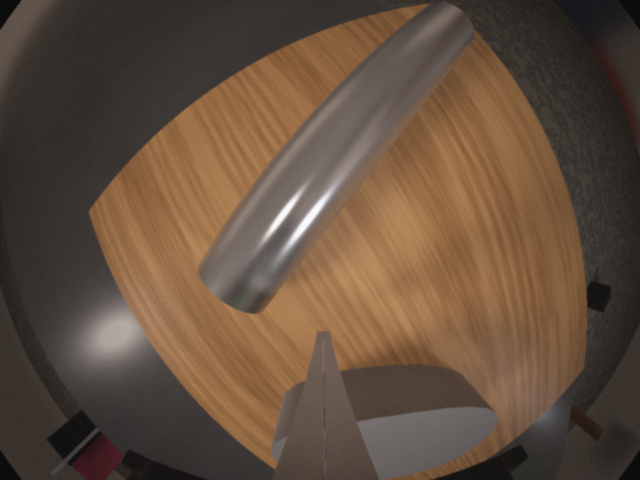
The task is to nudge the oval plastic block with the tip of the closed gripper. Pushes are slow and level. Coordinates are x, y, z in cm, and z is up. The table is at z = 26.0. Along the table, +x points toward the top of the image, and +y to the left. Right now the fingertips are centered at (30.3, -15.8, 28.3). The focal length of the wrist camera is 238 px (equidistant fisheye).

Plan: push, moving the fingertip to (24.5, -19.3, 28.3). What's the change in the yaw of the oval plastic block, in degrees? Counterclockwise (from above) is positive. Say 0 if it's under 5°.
0

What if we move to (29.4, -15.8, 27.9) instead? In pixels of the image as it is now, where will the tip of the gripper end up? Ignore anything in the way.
(323, 346)
